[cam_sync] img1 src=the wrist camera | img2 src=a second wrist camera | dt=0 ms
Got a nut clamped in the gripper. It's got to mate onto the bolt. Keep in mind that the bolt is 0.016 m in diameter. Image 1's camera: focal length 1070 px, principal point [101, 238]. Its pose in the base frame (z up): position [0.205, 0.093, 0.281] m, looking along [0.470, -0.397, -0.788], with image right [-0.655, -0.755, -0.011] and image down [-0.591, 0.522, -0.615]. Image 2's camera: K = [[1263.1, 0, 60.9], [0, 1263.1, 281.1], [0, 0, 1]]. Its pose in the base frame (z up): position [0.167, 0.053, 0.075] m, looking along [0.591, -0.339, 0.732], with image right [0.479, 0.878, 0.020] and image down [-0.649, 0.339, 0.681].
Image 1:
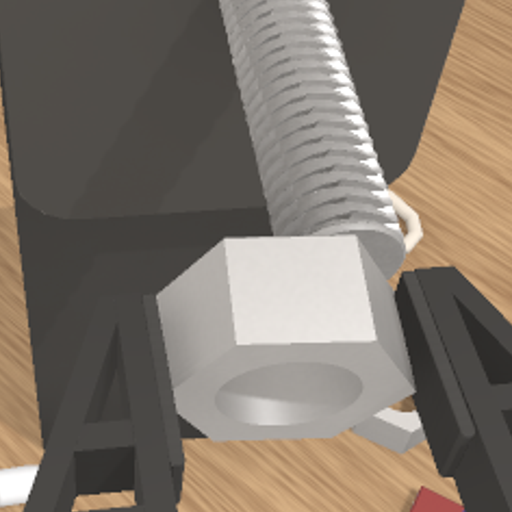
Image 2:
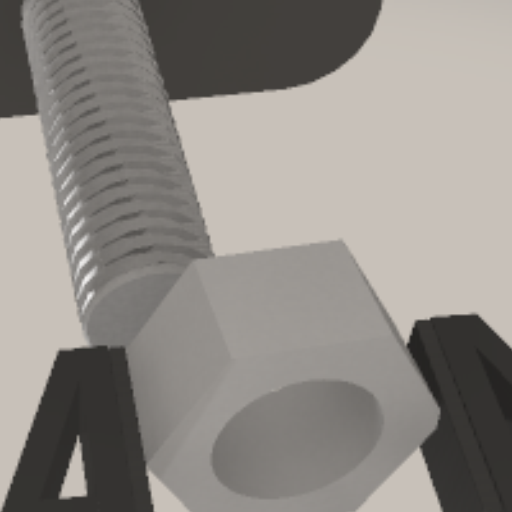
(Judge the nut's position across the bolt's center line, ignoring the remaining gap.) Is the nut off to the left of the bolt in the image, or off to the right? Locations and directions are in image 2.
It's off to the right.
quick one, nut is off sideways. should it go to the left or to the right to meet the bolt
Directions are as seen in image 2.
to the left
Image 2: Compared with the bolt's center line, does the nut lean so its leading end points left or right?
left
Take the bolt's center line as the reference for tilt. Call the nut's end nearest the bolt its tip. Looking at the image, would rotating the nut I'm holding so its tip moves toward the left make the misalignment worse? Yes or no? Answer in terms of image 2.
Yes
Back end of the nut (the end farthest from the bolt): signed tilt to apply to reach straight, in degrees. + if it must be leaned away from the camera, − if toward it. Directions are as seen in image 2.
4°
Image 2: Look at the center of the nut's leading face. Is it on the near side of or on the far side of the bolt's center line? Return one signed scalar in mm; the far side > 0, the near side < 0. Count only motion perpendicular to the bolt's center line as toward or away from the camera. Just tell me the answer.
3
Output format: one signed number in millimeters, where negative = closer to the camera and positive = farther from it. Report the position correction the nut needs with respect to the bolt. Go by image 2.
-3
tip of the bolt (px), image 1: [345, 265]
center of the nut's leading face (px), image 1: [273, 293]
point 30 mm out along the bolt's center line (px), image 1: [406, 489]
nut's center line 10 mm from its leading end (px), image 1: [284, 367]
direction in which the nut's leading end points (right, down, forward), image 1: [-0.03, -0.83, 0.55]
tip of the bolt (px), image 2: [156, 321]
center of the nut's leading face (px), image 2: [256, 341]
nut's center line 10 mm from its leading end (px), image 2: [286, 413]
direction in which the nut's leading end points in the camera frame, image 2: [-0.18, -0.66, 0.73]
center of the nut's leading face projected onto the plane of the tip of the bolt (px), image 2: [247, 314]
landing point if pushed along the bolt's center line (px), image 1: [268, 268]
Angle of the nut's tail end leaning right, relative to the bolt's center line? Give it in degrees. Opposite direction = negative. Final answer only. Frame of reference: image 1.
-4
